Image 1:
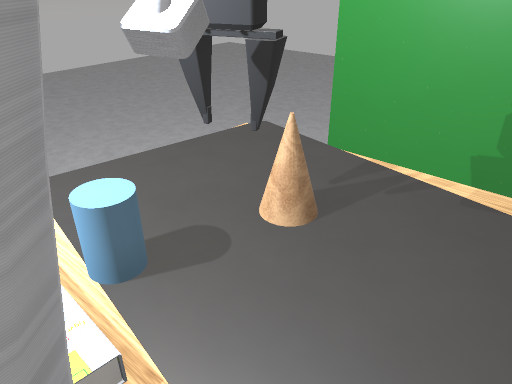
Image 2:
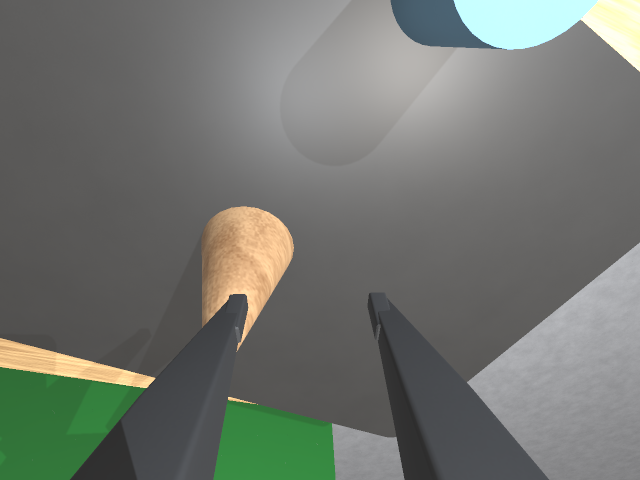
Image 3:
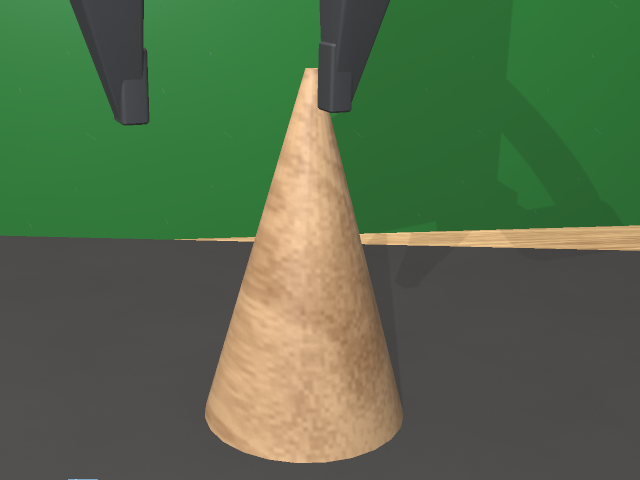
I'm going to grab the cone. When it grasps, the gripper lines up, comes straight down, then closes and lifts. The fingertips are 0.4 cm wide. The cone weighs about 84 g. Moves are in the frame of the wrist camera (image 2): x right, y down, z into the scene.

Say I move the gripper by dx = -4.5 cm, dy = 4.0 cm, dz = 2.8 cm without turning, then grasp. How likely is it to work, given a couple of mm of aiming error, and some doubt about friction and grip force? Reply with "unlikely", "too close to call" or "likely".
likely

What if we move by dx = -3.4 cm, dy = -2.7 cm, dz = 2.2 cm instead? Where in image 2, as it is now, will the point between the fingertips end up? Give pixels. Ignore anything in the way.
[231, 228]

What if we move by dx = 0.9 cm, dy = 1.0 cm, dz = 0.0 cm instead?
[333, 328]
